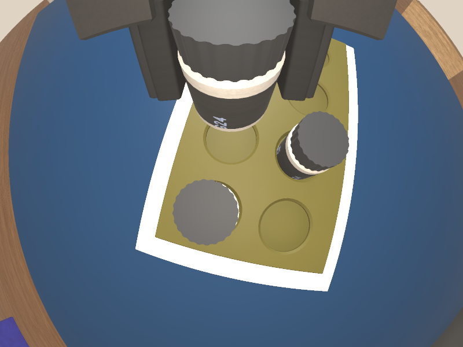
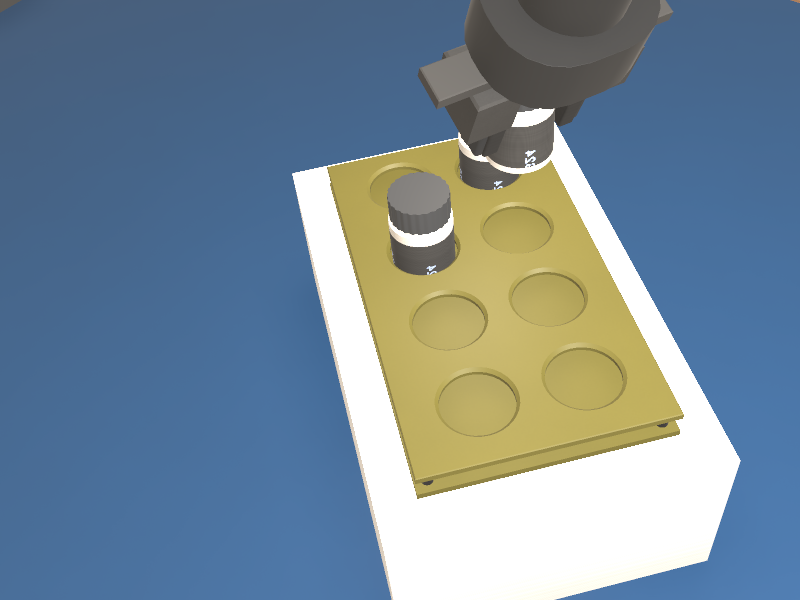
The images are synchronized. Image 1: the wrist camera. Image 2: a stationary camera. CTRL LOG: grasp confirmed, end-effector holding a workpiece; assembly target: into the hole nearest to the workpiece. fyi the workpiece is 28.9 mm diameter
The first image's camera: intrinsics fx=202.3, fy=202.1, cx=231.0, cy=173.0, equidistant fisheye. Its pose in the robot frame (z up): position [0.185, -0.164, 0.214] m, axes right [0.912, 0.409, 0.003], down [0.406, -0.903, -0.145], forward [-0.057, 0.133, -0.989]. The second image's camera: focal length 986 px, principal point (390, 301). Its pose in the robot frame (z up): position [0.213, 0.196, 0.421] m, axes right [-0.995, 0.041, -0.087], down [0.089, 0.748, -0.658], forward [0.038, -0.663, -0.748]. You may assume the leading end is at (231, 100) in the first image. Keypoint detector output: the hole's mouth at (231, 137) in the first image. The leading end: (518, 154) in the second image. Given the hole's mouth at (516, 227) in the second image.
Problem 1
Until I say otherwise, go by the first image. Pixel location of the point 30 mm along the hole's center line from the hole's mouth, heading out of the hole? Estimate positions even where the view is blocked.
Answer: (231, 116)
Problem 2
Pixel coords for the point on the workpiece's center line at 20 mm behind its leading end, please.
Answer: (231, 70)
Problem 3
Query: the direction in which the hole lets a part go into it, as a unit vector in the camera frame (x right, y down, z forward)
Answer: [0.00, 0.15, 0.99]
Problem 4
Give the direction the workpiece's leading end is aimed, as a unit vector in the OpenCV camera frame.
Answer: [0.00, 0.14, 0.99]
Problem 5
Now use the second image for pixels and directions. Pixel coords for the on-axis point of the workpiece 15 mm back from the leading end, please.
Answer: (519, 126)
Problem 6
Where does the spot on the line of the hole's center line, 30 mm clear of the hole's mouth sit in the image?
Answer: (517, 178)
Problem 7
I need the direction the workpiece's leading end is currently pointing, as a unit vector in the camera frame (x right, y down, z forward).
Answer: [0.09, 0.66, 0.75]
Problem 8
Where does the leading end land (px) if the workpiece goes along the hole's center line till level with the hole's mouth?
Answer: (517, 228)
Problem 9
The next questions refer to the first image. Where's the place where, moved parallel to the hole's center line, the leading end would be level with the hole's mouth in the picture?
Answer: (231, 135)
